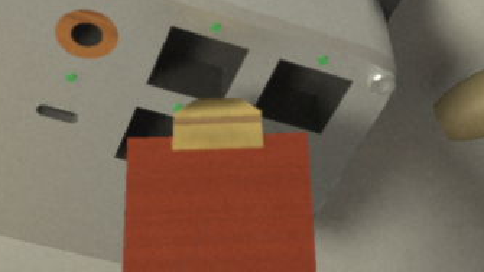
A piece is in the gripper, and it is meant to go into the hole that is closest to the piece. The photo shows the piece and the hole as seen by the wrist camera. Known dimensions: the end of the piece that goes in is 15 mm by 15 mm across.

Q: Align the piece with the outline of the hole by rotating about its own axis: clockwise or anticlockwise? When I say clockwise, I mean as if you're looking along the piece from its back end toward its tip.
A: clockwise
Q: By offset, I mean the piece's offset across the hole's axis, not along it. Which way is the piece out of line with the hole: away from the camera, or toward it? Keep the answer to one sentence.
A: It is out of line away from the camera.
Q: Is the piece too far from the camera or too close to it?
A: Too far from the camera, by 1.9 mm.
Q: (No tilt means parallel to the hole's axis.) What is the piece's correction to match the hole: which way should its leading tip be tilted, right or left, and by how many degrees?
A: Right, 3 degrees
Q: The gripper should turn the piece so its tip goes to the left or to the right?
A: So the tip goes to the right.
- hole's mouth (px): [196, 67]
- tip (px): [217, 115]
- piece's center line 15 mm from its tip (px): [218, 182]
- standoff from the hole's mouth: 10.7 mm
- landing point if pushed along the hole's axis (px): [219, 75]
